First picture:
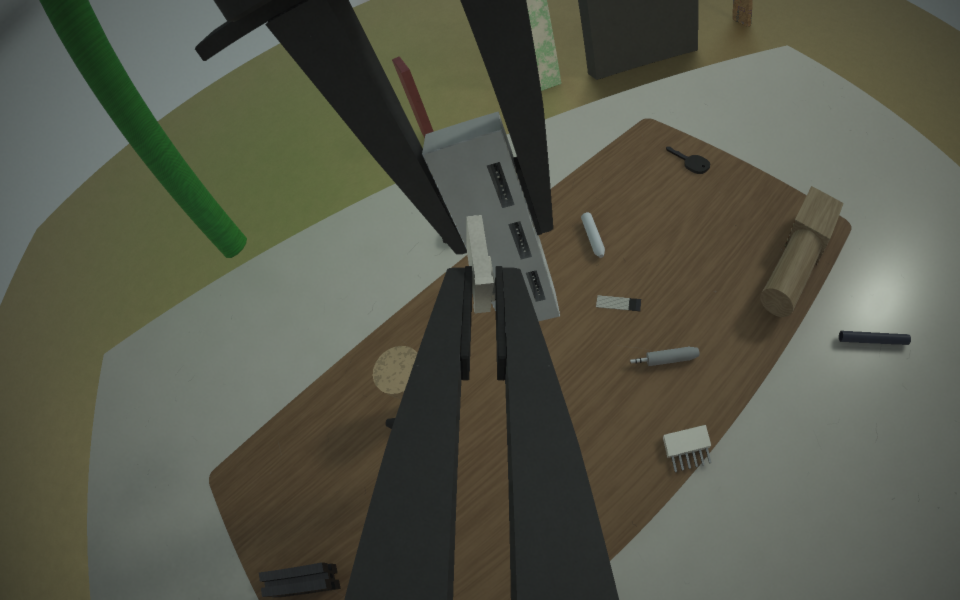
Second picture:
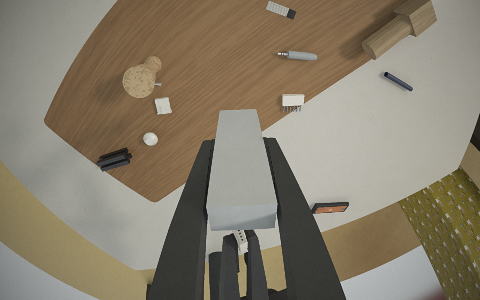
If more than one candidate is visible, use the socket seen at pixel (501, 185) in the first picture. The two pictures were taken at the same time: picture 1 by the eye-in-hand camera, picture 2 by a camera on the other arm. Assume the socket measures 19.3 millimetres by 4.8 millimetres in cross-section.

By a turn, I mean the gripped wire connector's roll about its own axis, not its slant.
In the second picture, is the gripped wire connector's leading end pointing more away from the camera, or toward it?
Toward

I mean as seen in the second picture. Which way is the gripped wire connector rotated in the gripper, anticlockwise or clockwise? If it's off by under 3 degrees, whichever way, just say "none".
none
